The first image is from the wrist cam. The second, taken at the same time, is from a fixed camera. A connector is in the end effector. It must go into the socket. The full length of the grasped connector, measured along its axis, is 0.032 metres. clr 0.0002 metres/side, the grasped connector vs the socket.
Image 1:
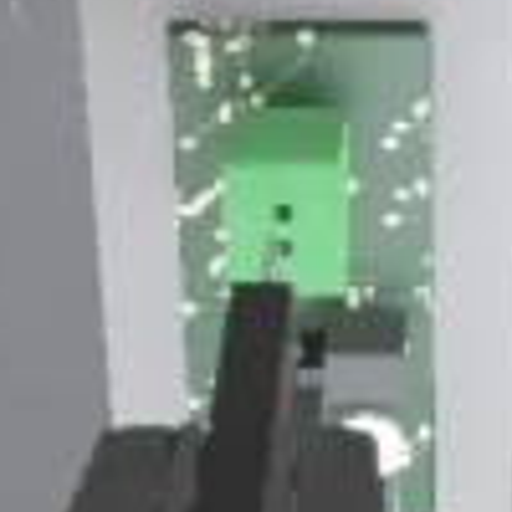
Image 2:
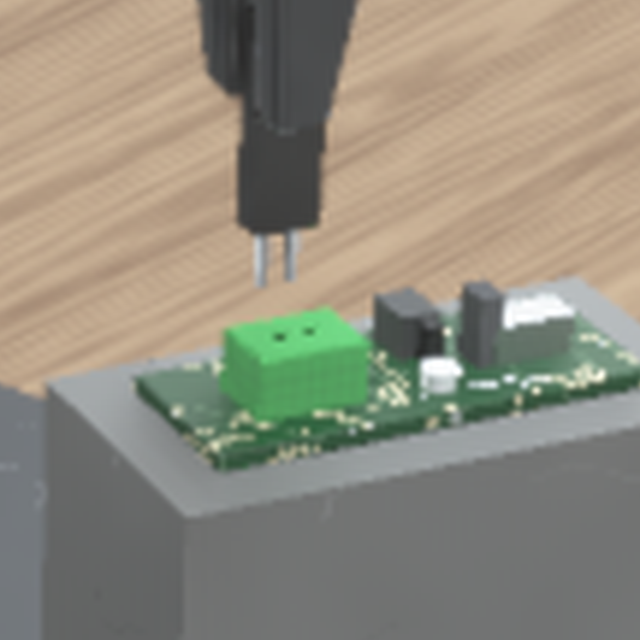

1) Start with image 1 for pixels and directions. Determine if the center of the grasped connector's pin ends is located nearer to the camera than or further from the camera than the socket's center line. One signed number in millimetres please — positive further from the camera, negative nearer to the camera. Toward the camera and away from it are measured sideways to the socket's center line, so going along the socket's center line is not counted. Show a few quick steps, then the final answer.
Image 1: tip at [273, 259], socket at [282, 232]
Image 2: tip at [275, 283], socket at [295, 332]
Let g be the gap along the axis, d the offset away from image 1's camera, and s the offset to the right in image 1
s ≈ -0.4 mm
In image 1 it looks 2.0 mm out along the axis: 0.63 g + 0.78 d = 2.0
In image 2 it looks 5.4 mm out along the axis: 0.9 g + 0.14 d + 0.41 s = 5.4
Solving: g = 6.6 mm, d = -2.8 mm
Final answer: -2.8
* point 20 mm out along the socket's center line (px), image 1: [257, 418]
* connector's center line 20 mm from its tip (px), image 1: [245, 460]
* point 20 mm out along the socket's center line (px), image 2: [303, 166]
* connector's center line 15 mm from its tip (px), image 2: [281, 157]
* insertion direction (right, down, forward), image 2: [0.06, 0.85, 0.53]
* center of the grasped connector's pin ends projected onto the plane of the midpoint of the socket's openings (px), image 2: [272, 337]
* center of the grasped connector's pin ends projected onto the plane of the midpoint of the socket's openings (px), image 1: [281, 204]
